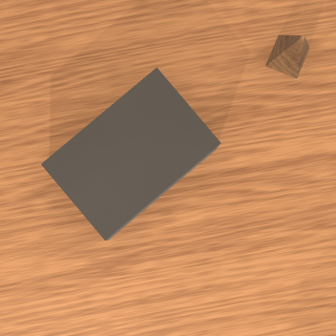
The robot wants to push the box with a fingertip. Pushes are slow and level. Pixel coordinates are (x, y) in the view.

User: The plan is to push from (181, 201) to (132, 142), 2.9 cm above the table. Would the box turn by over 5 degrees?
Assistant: Yes
